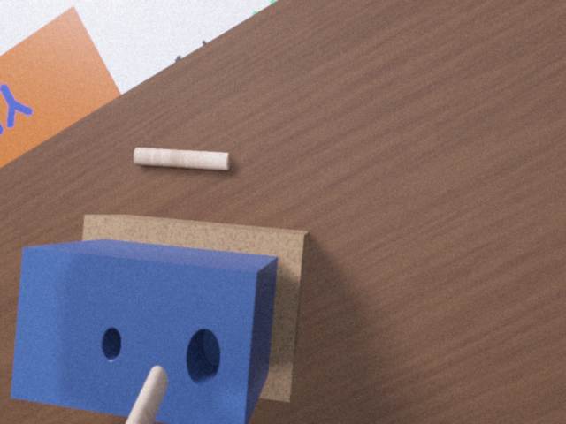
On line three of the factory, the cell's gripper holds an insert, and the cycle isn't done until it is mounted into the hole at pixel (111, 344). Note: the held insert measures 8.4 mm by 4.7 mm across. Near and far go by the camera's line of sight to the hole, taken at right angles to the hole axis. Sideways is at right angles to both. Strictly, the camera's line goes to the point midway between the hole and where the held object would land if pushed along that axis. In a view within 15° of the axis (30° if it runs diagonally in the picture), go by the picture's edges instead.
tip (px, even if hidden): [159, 378]
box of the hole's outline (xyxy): [101, 328, 120, 360]
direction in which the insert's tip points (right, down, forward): [0.00, -0.29, 0.96]
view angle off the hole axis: 35°
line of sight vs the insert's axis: 42°

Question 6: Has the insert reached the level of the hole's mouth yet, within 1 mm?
no
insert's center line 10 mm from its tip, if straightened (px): [140, 396]

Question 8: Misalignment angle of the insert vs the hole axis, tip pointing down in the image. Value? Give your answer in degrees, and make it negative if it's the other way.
-18

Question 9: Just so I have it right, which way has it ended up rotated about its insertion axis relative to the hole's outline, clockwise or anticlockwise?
Anticlockwise

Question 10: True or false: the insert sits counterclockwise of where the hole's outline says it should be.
True.

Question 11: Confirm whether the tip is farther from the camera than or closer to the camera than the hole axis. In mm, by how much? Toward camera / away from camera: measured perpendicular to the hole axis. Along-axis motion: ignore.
13.6 mm closer

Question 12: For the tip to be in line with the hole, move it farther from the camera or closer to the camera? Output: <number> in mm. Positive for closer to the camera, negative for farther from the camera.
-13.6
